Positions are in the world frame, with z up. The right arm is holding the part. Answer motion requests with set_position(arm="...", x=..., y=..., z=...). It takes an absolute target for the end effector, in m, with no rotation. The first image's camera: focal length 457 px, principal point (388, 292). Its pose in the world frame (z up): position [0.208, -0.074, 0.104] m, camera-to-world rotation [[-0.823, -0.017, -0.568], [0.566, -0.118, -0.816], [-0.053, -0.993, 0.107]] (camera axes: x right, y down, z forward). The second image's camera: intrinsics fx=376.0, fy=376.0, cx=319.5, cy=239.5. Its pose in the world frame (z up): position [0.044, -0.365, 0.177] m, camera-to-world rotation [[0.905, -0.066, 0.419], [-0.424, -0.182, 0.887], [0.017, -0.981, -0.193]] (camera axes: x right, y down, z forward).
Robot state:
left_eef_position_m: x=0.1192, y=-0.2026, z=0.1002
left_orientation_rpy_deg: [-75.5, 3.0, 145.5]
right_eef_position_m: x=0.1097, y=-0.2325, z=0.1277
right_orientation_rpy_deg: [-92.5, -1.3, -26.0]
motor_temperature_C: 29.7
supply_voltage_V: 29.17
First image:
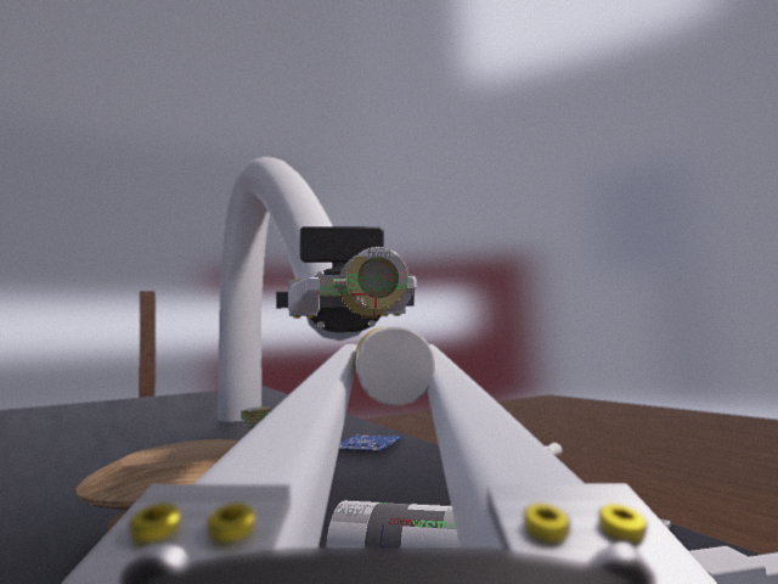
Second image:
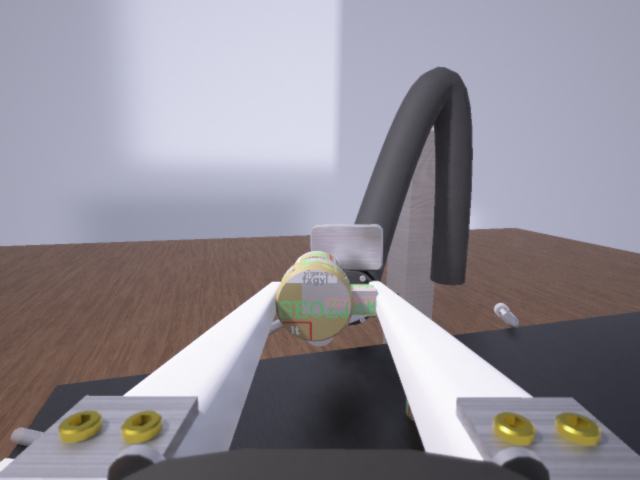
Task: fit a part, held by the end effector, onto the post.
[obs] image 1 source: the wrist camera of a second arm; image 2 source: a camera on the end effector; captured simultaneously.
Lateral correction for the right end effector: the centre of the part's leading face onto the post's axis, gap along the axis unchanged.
set_position(arm="right", x=0.1101, y=-0.2341, z=0.0997)
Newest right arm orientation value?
[-92.5, -1.3, -26.0]
